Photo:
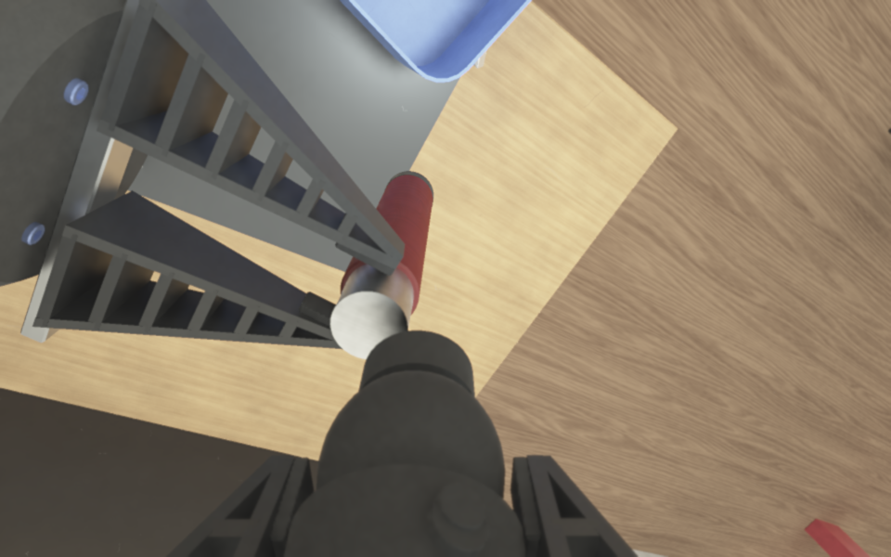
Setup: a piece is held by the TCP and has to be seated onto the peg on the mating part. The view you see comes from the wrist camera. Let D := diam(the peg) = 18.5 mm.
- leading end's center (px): x=418, y=375
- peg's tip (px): x=369, y=326
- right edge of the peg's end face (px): x=407, y=334
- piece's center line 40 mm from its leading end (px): x=407, y=538
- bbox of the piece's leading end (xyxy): [363, 329, 473, 417]
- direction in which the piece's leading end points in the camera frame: [-0.01, -0.46, 0.89]
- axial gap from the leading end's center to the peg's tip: 11 mm
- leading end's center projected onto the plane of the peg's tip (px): x=421, y=348
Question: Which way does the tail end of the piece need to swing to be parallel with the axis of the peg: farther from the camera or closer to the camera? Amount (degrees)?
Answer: closer, 3°
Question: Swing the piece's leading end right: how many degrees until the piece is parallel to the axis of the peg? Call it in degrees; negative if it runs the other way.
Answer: +2
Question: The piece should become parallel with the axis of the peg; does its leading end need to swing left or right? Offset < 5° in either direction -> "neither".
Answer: neither
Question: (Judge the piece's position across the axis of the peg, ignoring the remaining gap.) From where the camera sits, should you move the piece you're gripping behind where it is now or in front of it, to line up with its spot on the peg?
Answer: In front
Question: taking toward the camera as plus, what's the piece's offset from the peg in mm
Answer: -3 mm
